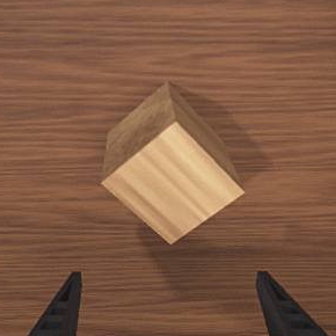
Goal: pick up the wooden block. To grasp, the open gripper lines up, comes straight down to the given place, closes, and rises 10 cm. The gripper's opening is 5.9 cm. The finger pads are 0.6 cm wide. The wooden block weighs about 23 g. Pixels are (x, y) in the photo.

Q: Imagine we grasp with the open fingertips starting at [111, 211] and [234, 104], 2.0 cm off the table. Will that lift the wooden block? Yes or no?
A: Yes
